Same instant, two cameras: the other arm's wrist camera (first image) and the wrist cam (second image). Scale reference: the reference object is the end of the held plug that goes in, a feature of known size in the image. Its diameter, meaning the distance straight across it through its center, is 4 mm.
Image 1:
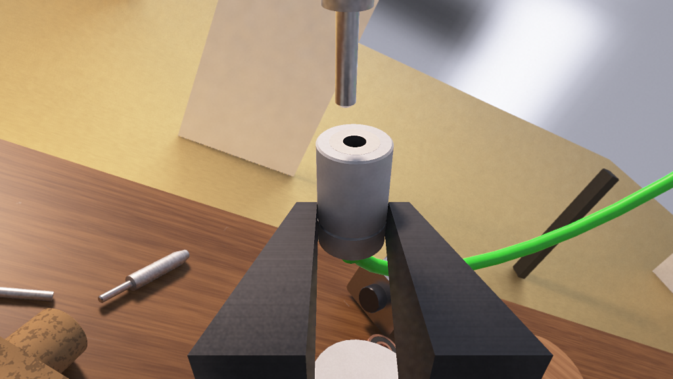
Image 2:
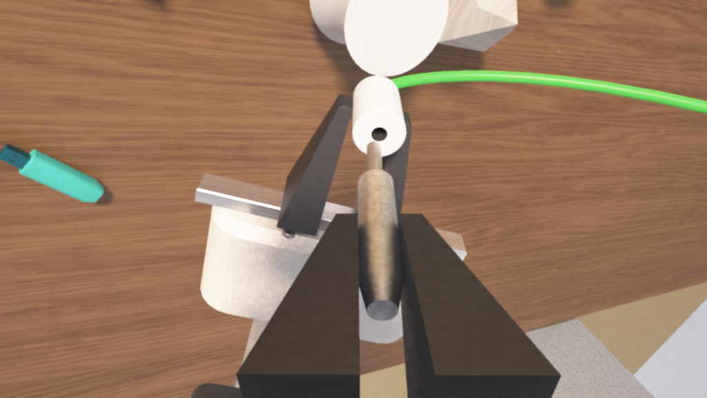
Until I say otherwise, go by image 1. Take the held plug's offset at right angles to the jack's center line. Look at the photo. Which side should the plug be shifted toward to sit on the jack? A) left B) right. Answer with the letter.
B
